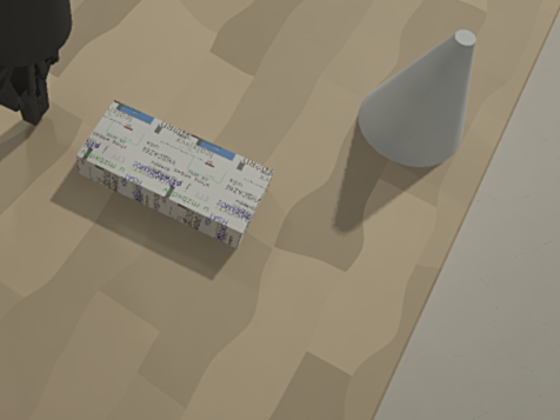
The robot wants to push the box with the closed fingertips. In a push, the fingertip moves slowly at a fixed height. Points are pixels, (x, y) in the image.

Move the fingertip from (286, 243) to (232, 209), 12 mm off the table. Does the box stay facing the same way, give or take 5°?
Yes.
